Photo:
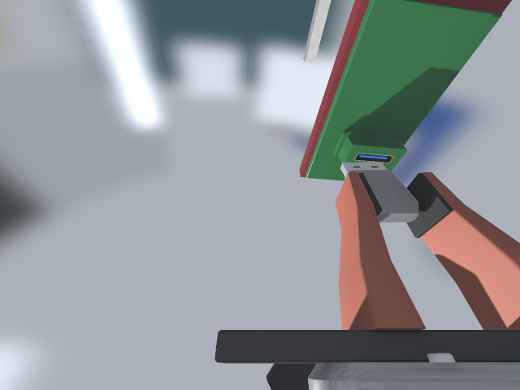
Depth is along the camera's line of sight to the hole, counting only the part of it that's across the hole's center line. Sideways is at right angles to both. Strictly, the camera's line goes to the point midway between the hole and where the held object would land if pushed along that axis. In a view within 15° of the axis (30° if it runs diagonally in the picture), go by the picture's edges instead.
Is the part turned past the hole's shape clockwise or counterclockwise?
counterclockwise

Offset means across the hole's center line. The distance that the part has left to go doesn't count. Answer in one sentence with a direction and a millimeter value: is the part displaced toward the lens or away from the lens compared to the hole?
It is displaced 11 mm toward the lens.

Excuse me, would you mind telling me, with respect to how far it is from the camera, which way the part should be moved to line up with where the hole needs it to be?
Farther from the camera

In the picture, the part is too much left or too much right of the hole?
Too much left

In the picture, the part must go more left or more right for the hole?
More right

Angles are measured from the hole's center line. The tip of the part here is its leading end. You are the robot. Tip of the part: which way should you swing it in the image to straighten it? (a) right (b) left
a

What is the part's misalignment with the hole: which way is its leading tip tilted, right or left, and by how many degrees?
Left, 3 degrees

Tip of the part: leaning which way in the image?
Left

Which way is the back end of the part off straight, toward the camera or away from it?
Toward the camera, by 2°.
